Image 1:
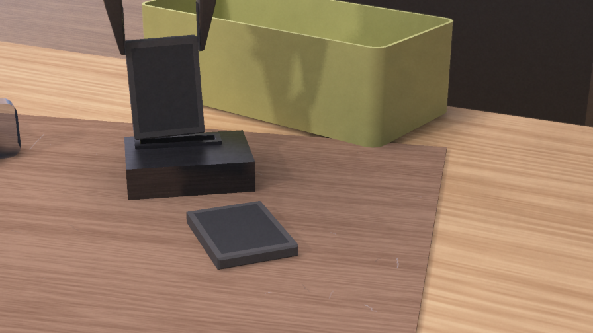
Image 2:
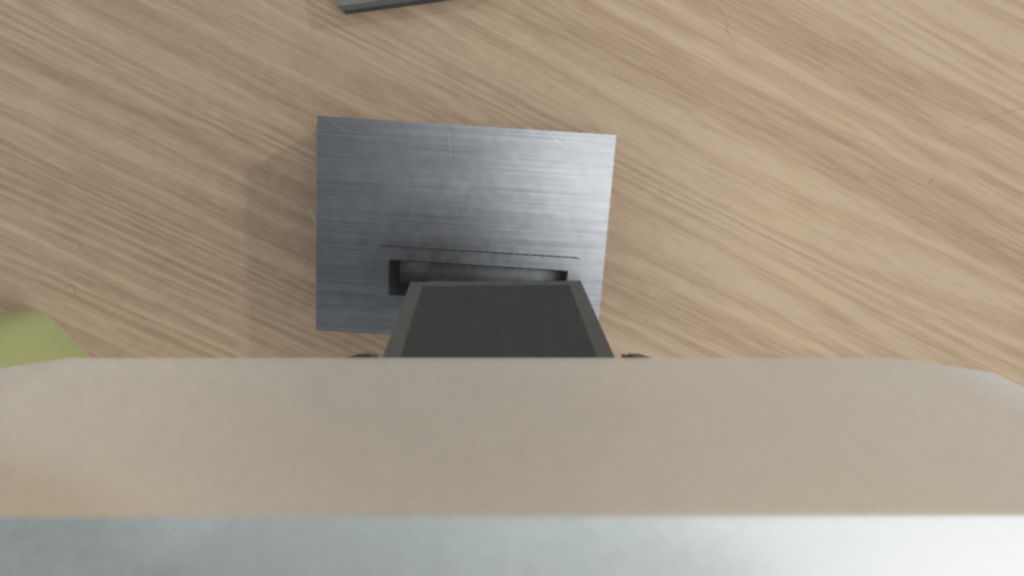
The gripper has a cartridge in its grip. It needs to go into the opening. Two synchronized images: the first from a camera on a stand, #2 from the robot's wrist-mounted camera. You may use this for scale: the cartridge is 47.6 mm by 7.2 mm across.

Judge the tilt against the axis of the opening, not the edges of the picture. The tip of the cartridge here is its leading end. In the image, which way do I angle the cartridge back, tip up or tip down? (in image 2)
Tip down
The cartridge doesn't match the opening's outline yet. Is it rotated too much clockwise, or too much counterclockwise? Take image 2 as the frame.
It's rotated too much counterclockwise.
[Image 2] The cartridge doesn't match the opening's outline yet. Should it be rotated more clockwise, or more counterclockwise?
It should be rotated more clockwise.
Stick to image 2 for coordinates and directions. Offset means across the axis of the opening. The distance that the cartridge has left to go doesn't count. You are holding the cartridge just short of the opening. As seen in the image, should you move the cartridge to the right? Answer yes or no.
No
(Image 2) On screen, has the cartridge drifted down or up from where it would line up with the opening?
Down
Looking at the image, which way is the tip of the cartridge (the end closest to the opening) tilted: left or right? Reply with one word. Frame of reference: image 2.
left
